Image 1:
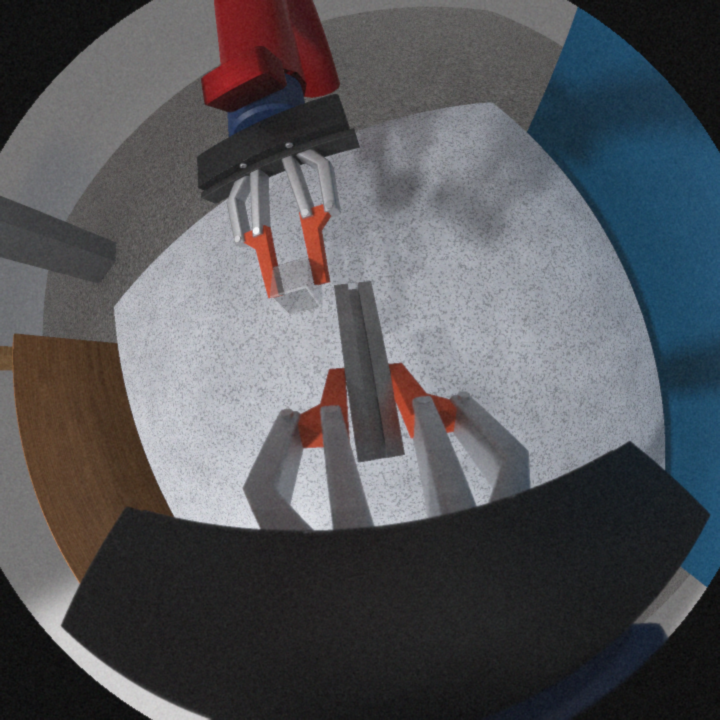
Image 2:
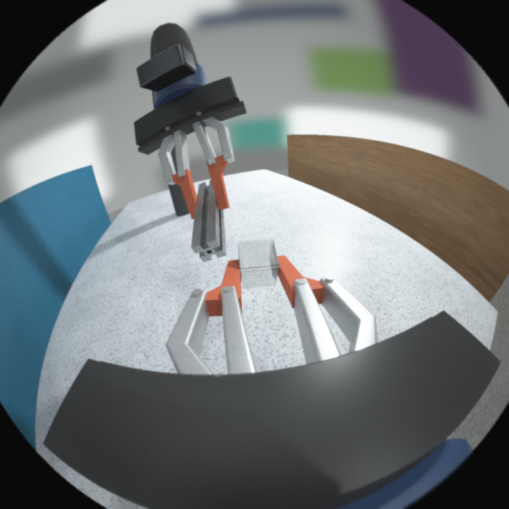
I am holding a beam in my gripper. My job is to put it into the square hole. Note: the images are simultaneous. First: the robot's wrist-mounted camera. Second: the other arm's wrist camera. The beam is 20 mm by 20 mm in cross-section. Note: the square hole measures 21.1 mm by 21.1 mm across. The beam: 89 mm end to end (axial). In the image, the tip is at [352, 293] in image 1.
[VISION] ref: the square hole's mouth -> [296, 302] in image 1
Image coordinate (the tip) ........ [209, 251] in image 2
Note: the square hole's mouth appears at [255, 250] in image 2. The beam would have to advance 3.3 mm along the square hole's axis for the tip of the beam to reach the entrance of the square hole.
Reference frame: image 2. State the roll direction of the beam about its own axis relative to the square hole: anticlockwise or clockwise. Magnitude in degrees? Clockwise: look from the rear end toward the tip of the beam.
15° clockwise
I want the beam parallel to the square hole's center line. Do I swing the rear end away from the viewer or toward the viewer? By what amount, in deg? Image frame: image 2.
1° toward
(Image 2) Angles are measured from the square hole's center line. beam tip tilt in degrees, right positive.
3
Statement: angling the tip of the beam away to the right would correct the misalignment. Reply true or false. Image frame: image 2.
false
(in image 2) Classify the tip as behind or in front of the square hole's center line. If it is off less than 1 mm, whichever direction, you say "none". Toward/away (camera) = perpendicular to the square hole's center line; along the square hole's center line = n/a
behind
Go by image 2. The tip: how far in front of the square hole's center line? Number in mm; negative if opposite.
-3.6
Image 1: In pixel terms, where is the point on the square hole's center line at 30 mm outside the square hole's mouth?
[296, 347]
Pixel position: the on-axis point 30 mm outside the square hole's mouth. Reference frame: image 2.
[251, 221]
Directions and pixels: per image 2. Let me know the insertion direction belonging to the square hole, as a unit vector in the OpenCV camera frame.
[0.11, 0.81, -0.58]
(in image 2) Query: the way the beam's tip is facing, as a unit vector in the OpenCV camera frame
[0.15, 0.79, -0.59]
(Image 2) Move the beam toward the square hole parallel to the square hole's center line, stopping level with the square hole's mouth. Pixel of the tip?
[209, 255]
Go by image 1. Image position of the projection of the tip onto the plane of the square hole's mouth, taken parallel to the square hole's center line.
[352, 289]
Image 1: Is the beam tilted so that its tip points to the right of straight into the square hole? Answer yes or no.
no
